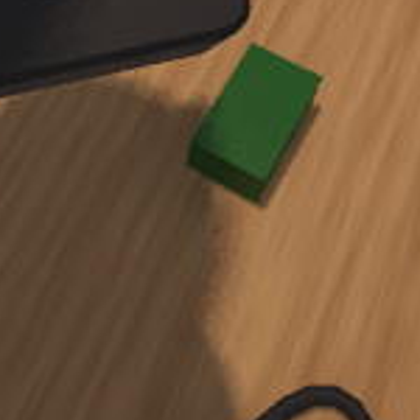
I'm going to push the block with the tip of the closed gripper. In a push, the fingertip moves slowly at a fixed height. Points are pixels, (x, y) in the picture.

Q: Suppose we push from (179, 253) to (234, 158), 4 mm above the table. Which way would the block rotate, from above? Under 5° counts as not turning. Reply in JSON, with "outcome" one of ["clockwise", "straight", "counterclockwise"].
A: {"outcome": "straight"}
